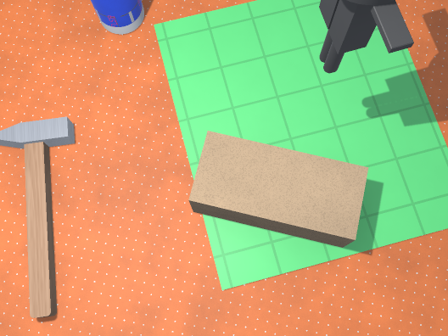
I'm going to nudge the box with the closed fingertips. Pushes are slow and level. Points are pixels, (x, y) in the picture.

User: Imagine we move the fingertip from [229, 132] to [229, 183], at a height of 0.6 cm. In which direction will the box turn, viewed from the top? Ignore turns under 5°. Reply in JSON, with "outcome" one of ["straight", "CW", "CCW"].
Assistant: {"outcome": "CCW"}
